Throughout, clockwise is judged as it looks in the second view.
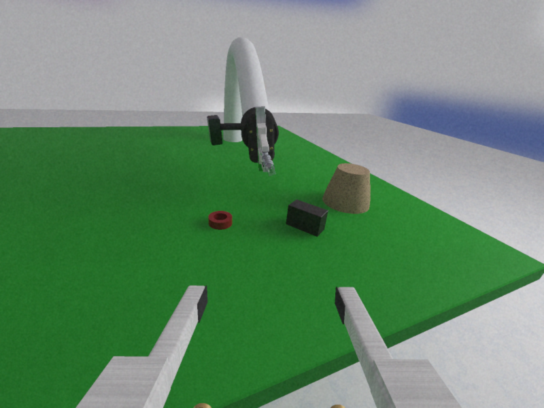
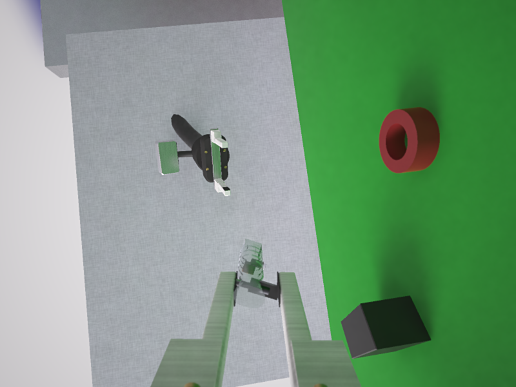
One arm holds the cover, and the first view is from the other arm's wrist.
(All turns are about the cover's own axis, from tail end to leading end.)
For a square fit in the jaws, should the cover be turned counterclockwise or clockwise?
Counterclockwise

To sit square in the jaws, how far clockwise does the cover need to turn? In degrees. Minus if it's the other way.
-18
